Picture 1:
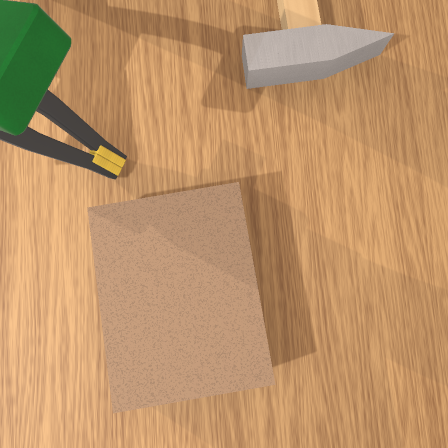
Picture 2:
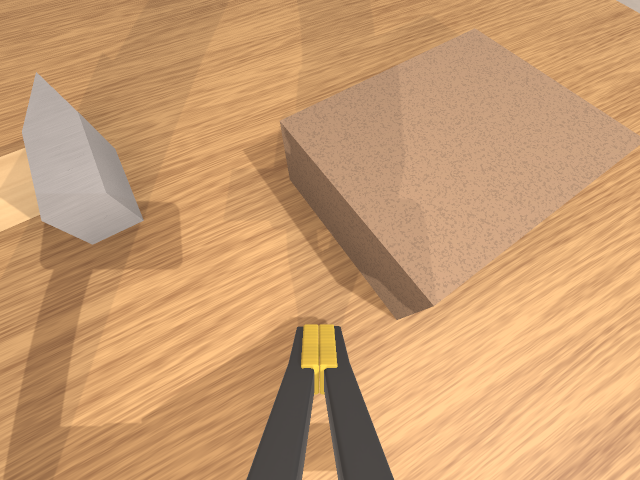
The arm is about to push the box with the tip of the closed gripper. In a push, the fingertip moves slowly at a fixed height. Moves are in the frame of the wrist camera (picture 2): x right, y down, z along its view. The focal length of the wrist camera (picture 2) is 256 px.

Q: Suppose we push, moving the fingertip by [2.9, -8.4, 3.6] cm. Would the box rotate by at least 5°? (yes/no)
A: yes

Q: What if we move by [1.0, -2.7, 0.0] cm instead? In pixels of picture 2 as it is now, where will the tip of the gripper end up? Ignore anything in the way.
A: [338, 282]
